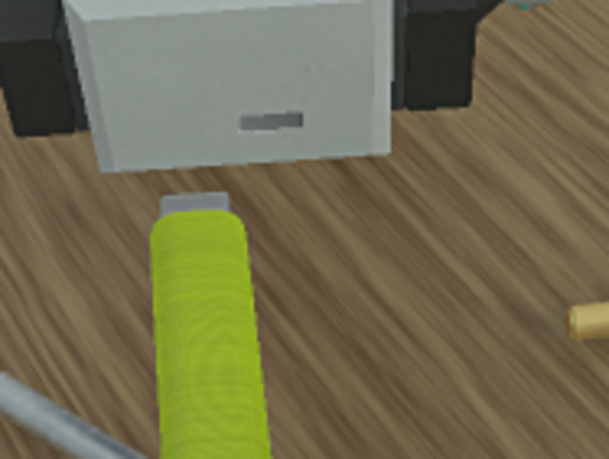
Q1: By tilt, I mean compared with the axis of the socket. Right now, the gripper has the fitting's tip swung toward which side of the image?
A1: Left

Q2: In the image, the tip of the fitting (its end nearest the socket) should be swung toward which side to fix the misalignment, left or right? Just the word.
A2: right

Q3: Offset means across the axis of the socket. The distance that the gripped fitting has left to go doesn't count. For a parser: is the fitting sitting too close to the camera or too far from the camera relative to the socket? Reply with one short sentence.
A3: It is too far from the camera.

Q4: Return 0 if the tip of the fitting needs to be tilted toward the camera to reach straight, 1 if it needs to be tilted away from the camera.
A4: 0

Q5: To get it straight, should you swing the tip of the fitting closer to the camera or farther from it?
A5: closer

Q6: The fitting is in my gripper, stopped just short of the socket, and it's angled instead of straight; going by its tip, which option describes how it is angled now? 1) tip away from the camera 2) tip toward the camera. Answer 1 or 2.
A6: 1

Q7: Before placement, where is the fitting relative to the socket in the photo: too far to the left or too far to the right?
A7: It's too far to the left.

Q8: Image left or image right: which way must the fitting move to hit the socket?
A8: Image right

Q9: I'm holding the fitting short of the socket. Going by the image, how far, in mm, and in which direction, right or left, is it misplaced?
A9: 9 mm, left
